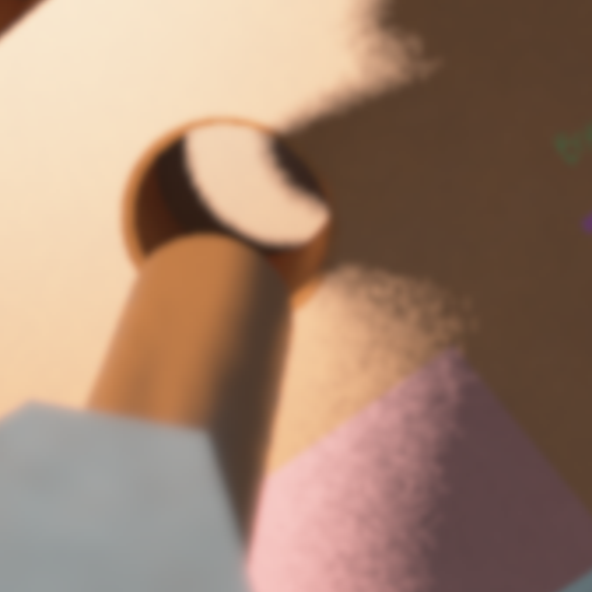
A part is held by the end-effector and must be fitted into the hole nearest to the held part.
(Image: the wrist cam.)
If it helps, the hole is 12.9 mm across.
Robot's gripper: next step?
It's lined up and straight, so slide it straight in.
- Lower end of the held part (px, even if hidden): (213, 307)
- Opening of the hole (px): (229, 226)
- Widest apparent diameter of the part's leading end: 118 px
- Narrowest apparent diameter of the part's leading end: 107 px
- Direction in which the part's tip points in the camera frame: [0.00, -0.54, 0.84]
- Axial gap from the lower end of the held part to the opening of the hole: 12 mm
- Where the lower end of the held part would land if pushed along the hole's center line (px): (234, 238)
